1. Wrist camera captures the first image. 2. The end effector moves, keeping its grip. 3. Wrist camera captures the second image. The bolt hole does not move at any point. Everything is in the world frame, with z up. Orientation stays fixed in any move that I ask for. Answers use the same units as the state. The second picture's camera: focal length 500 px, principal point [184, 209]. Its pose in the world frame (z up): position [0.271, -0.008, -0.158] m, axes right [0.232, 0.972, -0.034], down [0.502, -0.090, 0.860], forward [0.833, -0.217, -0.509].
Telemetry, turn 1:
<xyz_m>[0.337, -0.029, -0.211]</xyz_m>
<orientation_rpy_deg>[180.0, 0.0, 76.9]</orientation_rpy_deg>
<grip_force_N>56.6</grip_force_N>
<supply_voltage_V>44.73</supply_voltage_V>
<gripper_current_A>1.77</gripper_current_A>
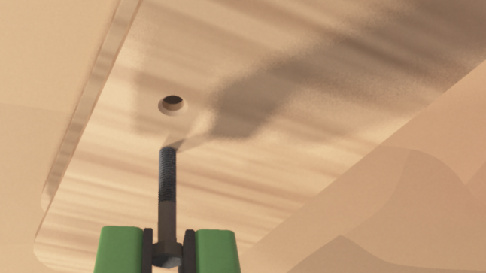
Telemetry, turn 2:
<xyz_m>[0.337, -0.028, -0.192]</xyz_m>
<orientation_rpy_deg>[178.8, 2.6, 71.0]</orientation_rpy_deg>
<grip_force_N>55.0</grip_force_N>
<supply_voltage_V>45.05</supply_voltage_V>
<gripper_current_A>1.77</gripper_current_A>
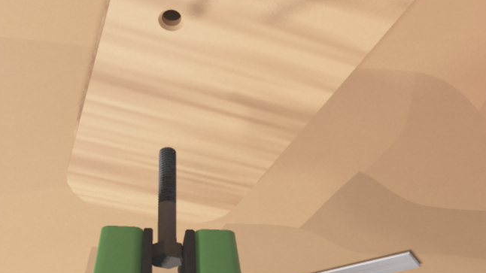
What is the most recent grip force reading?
55.0 N
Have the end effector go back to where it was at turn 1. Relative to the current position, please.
[0.000, -0.001, -0.019]
